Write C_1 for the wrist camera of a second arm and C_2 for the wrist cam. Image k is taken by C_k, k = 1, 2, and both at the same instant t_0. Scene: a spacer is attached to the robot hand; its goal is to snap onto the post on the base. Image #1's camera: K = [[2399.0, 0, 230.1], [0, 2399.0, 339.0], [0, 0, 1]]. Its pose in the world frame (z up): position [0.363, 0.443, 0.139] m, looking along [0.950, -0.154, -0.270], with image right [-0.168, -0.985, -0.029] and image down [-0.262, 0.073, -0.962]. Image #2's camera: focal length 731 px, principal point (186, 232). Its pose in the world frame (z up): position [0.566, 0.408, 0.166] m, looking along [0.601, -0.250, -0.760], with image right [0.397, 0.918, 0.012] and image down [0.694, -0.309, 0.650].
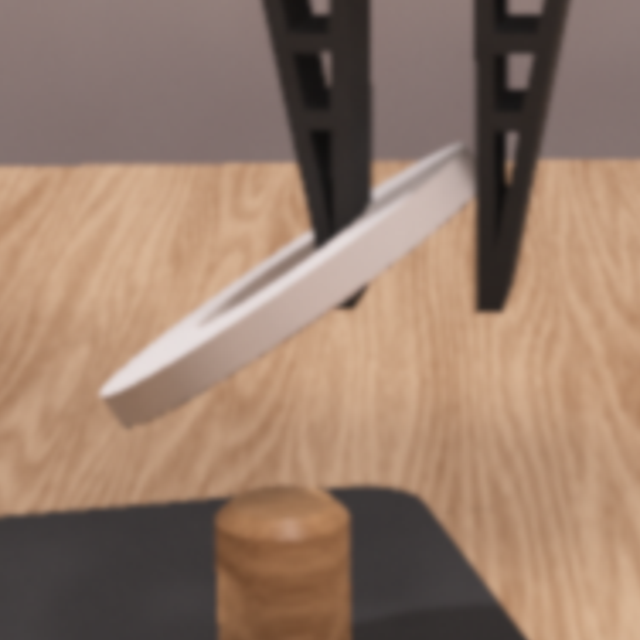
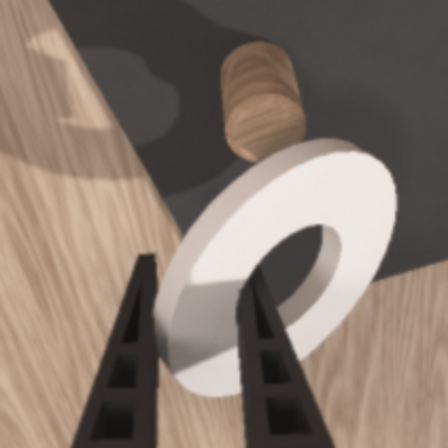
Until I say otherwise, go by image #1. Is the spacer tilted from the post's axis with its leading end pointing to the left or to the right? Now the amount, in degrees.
33° right
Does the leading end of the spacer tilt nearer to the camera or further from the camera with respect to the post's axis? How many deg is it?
9° nearer
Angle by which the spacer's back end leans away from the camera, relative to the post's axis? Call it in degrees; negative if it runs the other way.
9
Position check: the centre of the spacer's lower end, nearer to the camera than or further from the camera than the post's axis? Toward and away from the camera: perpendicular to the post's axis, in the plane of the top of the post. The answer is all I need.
further
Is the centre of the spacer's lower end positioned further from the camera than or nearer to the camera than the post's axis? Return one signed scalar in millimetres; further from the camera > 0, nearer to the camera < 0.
17
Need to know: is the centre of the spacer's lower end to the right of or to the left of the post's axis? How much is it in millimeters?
4 mm right
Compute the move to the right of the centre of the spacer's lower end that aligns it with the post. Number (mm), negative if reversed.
-4
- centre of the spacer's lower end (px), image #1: (304, 302)
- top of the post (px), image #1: (281, 502)
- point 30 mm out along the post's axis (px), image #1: (276, 277)
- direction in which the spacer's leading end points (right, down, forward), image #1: [0.57, 0.82, 0.09]
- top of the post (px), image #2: (266, 134)
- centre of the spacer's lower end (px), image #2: (272, 267)
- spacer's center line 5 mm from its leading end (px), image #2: (288, 281)
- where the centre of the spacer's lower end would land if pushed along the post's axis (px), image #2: (262, 200)
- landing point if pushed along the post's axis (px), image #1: (307, 458)
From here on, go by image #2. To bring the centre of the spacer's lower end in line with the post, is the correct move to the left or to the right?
right
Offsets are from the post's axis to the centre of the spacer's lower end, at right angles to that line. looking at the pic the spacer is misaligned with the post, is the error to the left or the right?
to the left
